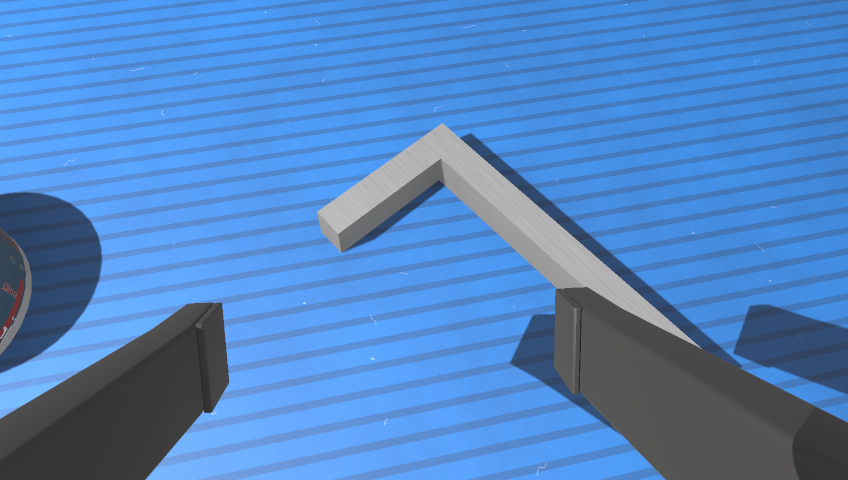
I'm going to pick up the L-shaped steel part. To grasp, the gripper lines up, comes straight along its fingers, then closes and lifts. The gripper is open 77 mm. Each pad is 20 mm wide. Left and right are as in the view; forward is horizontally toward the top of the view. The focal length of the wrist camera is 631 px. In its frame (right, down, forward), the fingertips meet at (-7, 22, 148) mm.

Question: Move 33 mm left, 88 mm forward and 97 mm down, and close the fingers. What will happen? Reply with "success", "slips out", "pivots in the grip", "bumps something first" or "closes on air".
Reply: slips out

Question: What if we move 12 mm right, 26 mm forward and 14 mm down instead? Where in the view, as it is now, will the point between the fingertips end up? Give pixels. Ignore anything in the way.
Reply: (440, 263)

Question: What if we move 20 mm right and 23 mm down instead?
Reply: (468, 365)

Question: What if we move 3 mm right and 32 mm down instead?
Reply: (403, 375)

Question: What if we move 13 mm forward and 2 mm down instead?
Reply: (393, 289)

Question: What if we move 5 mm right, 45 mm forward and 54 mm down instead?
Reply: (411, 266)

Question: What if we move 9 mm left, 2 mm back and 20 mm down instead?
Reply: (358, 367)

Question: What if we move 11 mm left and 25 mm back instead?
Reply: (337, 444)
